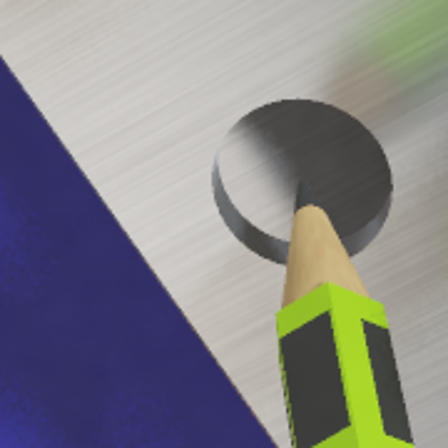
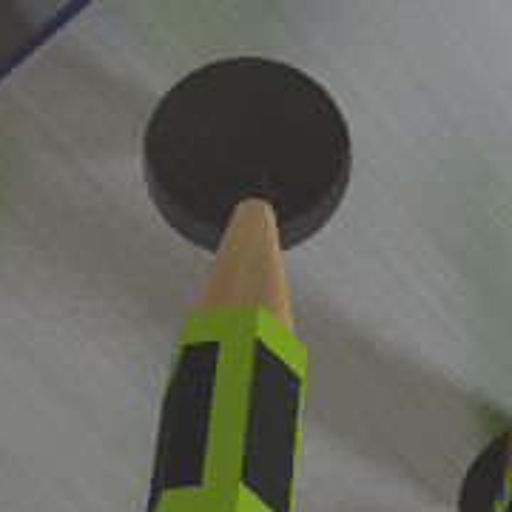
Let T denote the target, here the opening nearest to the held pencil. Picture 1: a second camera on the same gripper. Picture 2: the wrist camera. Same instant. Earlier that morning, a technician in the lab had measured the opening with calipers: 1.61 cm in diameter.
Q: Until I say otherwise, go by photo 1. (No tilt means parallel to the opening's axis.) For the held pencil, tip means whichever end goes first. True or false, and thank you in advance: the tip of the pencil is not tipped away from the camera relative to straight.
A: True

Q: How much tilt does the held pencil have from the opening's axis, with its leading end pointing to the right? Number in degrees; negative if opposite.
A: -10

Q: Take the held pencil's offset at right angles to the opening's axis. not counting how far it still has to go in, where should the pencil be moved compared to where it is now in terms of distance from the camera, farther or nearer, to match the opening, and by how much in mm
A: farther, 0.9 mm

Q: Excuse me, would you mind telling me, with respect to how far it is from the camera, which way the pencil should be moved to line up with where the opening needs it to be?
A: Farther from the camera
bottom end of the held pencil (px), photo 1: (303, 186)
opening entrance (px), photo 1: (302, 185)
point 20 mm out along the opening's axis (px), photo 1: (284, 285)
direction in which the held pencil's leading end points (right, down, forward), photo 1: [-0.17, -0.67, 0.72]
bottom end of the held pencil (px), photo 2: (259, 172)
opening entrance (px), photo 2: (247, 159)
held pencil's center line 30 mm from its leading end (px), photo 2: (230, 414)
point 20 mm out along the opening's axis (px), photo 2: (249, 269)
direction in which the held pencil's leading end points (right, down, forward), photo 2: [0.06, -0.72, 0.69]
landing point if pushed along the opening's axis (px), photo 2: (259, 161)
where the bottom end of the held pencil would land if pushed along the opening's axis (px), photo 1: (305, 176)
